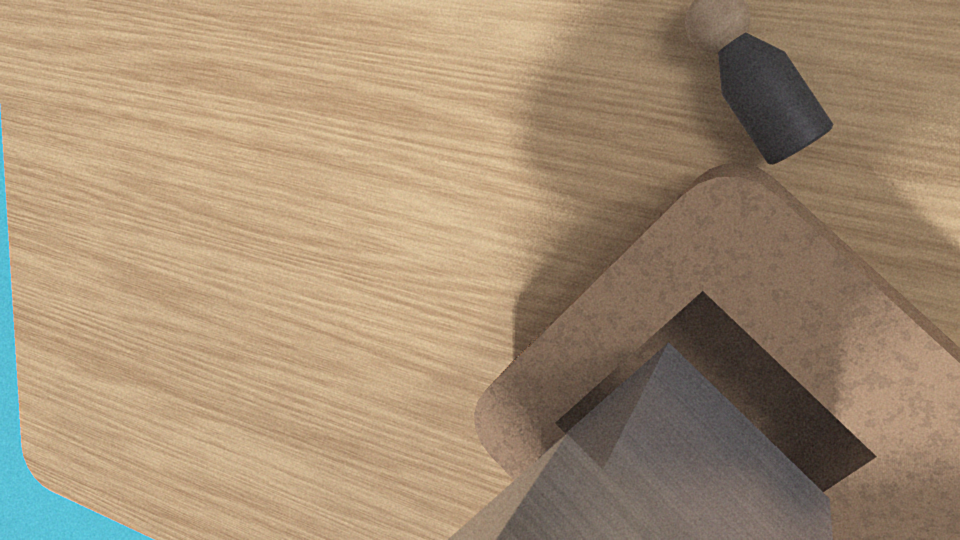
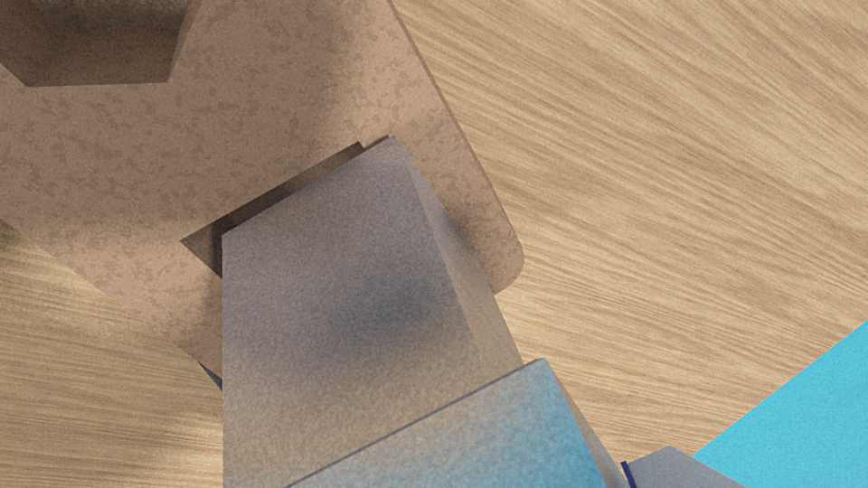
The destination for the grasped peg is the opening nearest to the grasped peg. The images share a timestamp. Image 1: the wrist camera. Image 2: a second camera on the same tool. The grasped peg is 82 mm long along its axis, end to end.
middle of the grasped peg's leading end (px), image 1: (671,476)
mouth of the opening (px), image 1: (702,438)
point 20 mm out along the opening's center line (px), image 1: (692,497)
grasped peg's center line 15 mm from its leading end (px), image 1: (656,522)
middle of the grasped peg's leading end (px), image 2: (359,246)
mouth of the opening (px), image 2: (324,256)
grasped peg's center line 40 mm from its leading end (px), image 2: (402,422)
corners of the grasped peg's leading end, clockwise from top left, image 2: (222,235), (394,134), (476,256), (331,334)
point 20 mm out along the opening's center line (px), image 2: (334,330)
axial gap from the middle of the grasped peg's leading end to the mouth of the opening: 3 mm
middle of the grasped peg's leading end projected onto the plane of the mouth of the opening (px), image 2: (357,235)
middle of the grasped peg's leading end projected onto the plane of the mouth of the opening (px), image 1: (673,467)
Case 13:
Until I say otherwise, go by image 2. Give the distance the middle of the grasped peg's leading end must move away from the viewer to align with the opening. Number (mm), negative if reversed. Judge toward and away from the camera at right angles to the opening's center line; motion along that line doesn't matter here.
4
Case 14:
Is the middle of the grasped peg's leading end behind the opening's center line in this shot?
no
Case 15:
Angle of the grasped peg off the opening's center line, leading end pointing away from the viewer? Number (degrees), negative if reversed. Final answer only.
-0.8
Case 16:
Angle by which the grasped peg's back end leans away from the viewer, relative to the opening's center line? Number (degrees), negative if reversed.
0.8
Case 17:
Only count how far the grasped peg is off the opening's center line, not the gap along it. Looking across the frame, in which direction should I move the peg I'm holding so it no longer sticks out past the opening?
To the left.
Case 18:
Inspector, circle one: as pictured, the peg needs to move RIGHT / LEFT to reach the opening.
Left
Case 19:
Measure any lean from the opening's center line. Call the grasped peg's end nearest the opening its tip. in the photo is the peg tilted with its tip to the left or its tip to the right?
left
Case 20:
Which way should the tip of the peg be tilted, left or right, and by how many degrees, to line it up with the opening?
Right, 2.0 degrees
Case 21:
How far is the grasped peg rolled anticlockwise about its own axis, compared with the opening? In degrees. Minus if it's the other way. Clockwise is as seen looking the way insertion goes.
0.6
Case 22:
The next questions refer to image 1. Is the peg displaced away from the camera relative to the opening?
Yes
